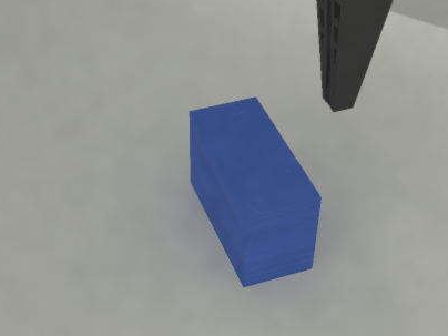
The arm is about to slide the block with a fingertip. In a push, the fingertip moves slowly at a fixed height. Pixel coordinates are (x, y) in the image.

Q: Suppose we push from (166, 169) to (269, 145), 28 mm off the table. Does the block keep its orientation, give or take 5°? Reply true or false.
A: false
